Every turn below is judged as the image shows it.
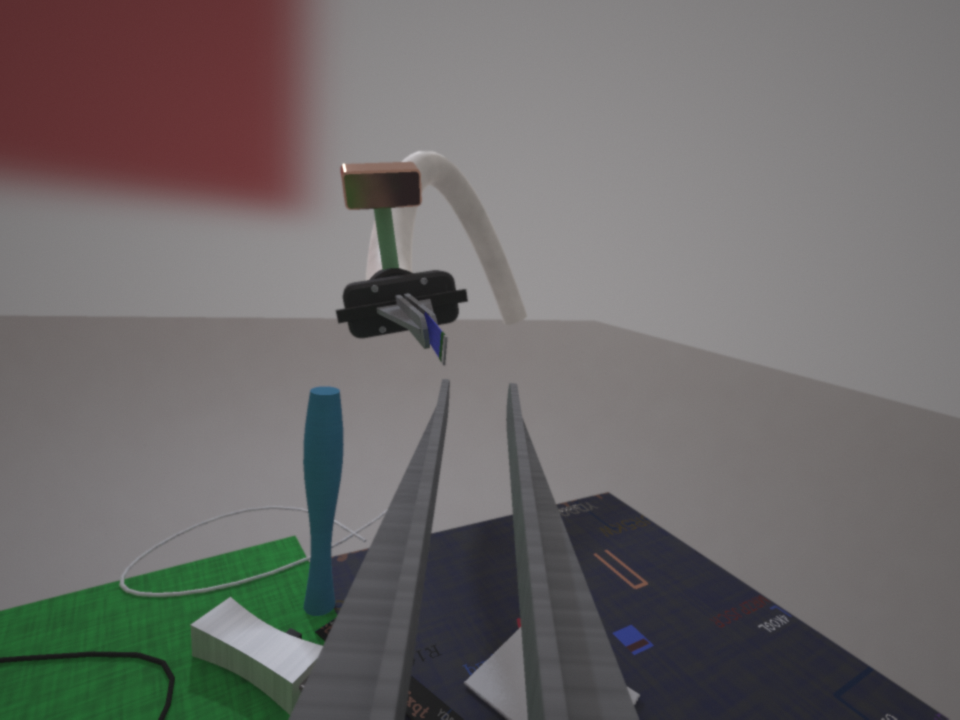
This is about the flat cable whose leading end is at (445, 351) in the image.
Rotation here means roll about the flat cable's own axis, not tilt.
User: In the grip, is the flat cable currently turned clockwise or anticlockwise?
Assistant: clockwise

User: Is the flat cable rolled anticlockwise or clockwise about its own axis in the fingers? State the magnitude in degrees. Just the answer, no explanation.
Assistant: clockwise, 13°
